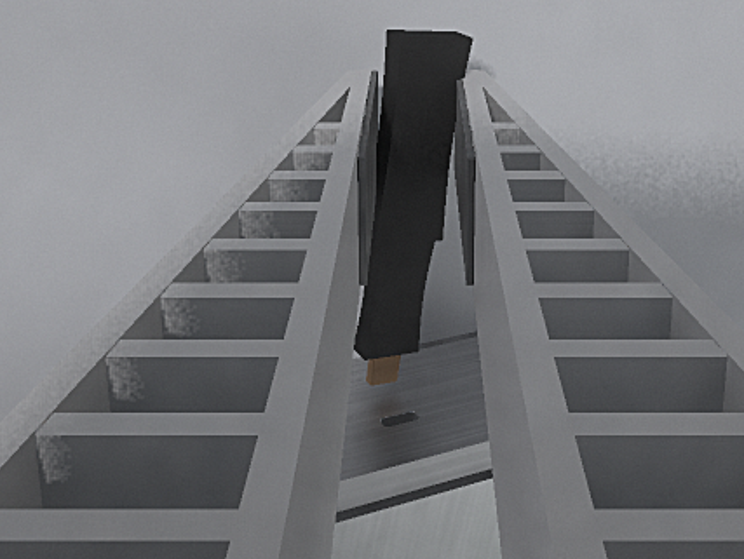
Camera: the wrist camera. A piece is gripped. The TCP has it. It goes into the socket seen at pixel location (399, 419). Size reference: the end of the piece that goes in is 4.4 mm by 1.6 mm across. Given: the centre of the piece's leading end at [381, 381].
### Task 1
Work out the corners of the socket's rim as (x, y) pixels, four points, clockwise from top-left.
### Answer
[378, 419], [413, 410], [420, 418], [385, 427]

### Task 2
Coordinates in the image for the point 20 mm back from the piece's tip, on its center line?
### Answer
[400, 246]

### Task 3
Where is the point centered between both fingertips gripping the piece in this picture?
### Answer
[416, 120]

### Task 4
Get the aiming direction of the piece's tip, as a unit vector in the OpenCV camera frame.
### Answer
[-0.13, 0.96, 0.25]

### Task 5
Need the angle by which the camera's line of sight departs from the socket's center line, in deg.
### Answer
59

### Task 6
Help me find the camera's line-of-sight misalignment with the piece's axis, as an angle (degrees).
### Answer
62

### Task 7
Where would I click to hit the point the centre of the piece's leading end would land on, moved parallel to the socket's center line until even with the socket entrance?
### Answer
[381, 390]

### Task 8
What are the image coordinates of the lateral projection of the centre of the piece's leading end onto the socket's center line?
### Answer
[399, 408]

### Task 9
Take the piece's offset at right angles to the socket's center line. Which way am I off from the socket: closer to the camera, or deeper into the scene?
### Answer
Deeper into the scene.

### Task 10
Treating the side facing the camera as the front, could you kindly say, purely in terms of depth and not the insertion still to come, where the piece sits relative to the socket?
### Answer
Behind it

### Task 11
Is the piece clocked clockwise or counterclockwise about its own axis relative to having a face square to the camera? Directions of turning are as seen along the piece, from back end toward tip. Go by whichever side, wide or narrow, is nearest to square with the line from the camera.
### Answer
counterclockwise

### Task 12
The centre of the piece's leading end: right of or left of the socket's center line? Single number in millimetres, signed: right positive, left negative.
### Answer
-2

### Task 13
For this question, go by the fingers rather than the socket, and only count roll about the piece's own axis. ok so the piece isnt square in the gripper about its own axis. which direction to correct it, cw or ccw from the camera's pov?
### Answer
cw

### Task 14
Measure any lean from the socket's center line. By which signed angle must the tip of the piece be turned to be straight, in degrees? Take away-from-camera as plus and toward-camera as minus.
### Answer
+2°

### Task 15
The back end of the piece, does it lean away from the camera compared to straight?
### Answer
Yes

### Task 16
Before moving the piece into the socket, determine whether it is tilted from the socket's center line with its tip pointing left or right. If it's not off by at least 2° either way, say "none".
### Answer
left

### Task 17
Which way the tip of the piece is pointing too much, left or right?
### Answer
It points too much to the left.

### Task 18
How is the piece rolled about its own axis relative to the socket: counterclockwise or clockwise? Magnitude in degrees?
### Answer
6° counterclockwise

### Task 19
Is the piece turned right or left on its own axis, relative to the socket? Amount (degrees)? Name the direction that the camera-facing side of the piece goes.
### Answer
6° right
